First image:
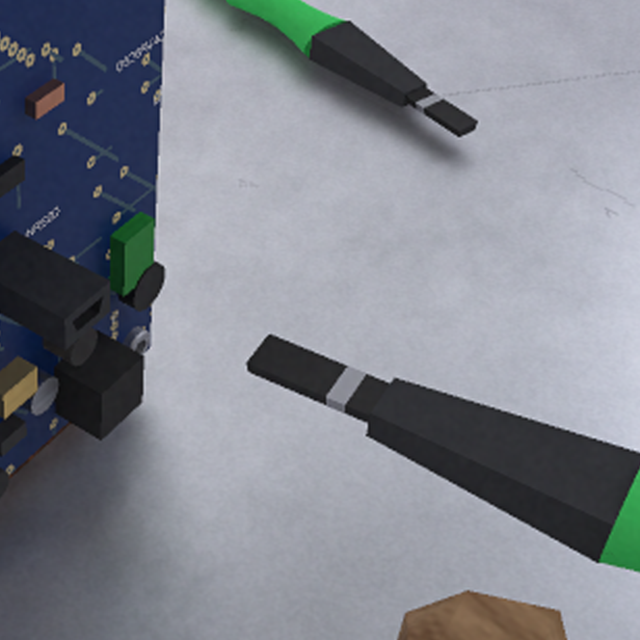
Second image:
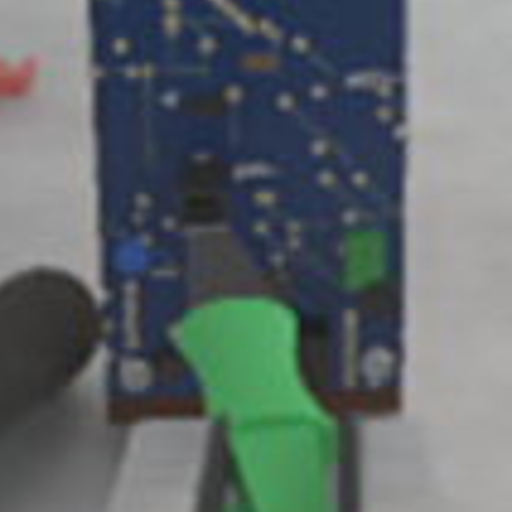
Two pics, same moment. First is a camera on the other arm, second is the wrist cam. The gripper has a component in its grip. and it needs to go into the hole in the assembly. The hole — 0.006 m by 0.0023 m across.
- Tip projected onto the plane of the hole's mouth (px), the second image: (201, 157)
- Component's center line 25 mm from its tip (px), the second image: (220, 278)
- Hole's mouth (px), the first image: (88, 315)
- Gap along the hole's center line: 23.8 mm
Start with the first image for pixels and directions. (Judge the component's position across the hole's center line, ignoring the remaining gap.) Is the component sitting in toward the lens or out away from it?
in
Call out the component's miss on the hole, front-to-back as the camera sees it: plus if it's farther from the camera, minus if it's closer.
-6.1 mm
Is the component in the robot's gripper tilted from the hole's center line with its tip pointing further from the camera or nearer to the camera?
Nearer
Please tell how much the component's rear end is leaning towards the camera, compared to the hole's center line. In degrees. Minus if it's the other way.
-4
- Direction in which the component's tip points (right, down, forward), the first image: [-0.83, -0.36, 0.42]
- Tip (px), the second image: (199, 209)
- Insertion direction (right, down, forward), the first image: [-0.77, -0.42, 0.49]
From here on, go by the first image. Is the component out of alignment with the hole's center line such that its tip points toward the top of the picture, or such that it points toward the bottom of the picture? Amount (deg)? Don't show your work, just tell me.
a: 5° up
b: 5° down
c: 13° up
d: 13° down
b
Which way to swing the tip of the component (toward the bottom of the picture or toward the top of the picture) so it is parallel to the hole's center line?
Up
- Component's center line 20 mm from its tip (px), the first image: (428, 426)
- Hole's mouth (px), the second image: (202, 205)
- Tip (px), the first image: (256, 354)
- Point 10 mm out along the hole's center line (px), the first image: (153, 351)
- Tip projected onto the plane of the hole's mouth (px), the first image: (88, 265)
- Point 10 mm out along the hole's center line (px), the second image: (201, 227)
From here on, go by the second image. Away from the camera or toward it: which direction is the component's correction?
Away from the camera.
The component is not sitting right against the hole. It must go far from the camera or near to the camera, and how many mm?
Far from the camera, by 8.1 mm.
